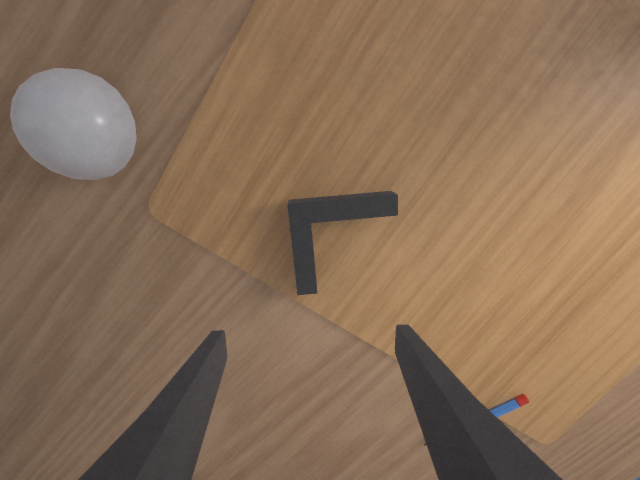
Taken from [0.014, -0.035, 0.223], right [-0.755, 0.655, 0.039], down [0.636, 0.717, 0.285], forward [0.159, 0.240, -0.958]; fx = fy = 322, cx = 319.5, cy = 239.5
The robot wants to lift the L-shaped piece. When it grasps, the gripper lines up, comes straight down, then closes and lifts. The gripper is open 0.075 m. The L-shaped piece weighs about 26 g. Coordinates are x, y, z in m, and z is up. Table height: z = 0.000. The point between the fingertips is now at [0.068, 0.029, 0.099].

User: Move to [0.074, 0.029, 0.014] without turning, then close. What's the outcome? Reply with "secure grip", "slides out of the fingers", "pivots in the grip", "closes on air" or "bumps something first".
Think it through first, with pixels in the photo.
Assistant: Open fingertips: [249, 277] and [356, 274]
Their height above the table: 0.014 m
Way in: clear.
The fingers overlap it by 0.003 m from their tips.
Width at the pads: 0.014 m
Once gripped, the pads press on it head-on.
Weight: about 26 g
Center of mass: [325, 228], 0.036 m horizontally from the middle of where it's gripped
The pads can hold that.
Answer: secure grip
